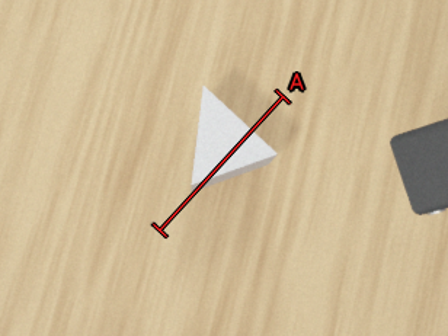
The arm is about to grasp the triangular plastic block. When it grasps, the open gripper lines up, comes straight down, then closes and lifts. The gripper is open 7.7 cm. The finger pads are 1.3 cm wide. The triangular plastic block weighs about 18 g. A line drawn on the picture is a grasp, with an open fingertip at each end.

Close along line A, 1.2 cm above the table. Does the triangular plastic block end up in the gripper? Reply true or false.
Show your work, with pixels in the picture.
Open fingertips: [159, 230] and [282, 96]
Way in: clear.
The fingers overlap it by 1.9 cm from their tips.
Width at the pads: 3.1 cm
Once gripped, the pads press on it head-on.
Weight: about 18 g
Center of mass: [222, 147], 0.7 cm horizontally from the middle of where it's gripped
The pads can hold that.
Answer: true
